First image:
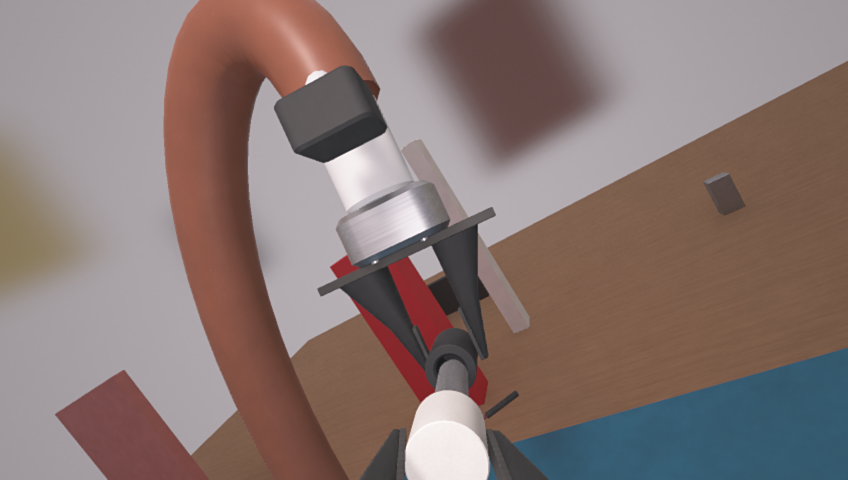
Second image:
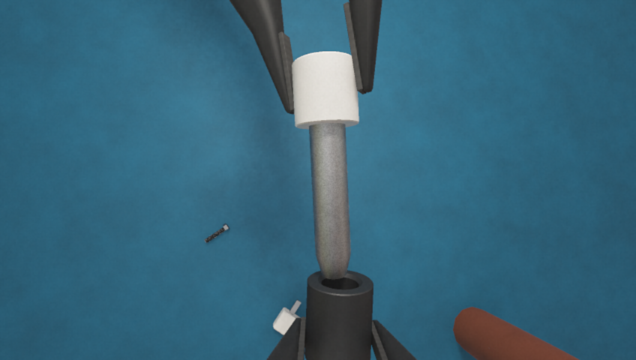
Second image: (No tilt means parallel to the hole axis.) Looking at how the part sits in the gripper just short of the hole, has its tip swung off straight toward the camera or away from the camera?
Its tip has swung 2.6° away from the camera.

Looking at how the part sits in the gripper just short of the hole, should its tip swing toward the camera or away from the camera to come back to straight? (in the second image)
Its tip should swing 2.6° toward the camera.

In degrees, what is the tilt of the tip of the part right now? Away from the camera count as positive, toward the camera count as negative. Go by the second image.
+2.6°

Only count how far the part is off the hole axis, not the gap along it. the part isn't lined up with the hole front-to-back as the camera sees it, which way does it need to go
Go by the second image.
back, away from the camera

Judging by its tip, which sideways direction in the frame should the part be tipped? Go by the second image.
Left

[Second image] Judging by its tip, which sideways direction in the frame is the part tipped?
Right

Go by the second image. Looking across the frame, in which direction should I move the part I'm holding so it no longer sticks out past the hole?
To the right.
